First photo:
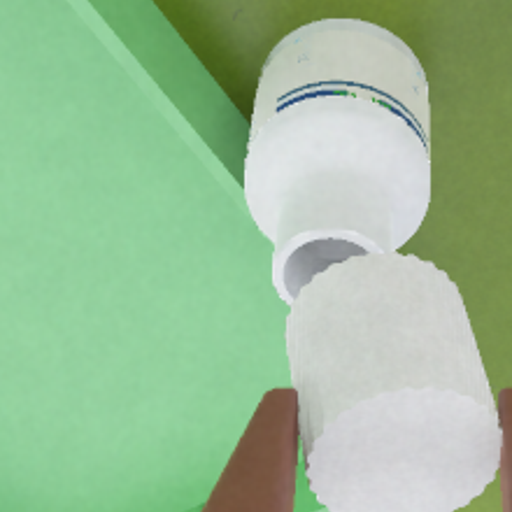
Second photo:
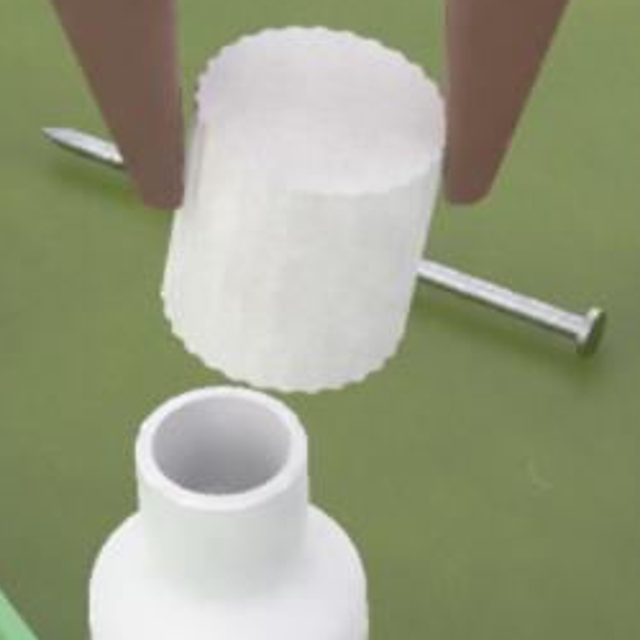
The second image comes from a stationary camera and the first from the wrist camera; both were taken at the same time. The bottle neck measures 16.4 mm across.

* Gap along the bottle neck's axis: 14.3 mm
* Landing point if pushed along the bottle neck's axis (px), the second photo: (285, 414)
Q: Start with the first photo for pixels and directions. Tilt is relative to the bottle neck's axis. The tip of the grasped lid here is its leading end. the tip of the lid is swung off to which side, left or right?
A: left
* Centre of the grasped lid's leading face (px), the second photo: (283, 306)
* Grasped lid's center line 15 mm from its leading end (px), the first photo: (394, 406)
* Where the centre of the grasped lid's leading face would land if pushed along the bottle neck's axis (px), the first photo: (376, 254)
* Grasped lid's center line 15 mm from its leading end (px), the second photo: (307, 185)
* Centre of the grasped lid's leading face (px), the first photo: (375, 324)
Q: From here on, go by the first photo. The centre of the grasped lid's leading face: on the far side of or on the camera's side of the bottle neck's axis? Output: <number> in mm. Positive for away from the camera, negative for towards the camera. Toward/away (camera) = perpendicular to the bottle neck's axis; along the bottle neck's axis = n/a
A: -4.3
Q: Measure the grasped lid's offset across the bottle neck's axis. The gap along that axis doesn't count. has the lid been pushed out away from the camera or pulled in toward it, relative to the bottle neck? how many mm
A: pulled in toward the camera, 4.3 mm
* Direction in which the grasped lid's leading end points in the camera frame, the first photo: [-0.16, -0.68, 0.71]
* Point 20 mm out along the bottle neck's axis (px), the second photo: (214, 291)
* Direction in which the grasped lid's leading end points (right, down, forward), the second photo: [-0.11, 0.67, 0.74]
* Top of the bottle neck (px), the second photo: (221, 444)
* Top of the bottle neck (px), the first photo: (331, 277)
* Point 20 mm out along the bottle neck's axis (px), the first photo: (325, 377)
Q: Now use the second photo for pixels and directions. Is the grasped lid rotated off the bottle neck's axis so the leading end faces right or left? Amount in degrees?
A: 9 degrees left
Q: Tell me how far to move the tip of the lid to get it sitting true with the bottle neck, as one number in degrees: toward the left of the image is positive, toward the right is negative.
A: -9°
